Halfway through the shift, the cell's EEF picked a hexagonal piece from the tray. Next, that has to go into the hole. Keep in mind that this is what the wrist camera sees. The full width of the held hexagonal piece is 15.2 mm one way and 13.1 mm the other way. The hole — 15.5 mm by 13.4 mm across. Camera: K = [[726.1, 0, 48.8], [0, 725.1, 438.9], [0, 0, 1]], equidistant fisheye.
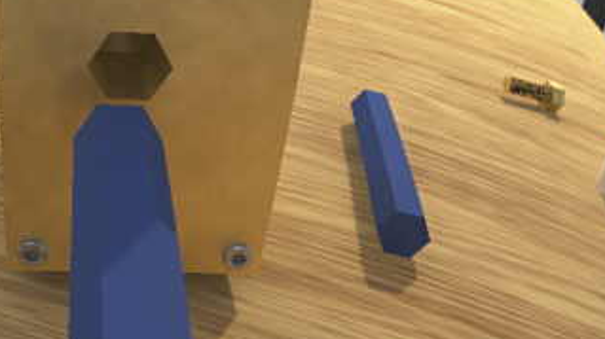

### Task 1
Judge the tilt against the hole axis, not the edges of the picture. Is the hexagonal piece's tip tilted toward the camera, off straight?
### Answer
Yes.
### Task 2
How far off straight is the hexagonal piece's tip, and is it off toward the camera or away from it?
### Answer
3°, toward the camera
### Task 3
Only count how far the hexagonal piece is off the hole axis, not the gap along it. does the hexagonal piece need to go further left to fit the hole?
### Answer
no
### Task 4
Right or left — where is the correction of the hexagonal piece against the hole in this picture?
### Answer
Right
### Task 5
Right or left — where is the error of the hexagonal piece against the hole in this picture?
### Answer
Left
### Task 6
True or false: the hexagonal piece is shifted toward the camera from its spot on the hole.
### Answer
False
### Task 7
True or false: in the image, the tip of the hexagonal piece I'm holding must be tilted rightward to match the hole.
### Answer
False
